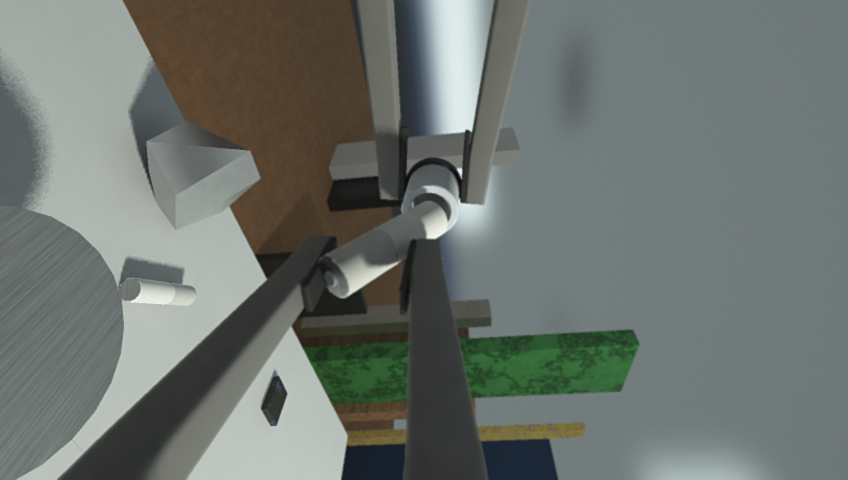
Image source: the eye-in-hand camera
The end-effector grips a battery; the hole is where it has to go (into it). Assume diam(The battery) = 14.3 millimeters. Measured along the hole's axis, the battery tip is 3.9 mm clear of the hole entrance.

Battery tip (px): (432, 218)
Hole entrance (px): (429, 211)
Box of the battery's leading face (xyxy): [418, 200, 448, 235]
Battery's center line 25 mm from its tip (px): (388, 244)
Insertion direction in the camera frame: [0.08, -0.50, 0.86]
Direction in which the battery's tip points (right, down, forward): [0.62, -0.40, 0.68]
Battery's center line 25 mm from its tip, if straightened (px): (428, 252)

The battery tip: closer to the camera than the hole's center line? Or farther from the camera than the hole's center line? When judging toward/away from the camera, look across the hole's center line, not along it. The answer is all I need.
Farther

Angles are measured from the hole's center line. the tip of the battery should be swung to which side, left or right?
left

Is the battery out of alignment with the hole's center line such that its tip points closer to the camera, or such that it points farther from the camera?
Closer

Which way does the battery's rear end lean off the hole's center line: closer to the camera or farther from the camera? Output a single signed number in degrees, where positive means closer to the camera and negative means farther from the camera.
-5

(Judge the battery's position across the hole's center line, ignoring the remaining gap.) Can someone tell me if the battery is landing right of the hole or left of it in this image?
It's landing right of it.

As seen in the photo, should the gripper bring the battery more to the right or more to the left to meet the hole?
It should bring it more to the left.
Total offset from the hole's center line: 1.8 mm
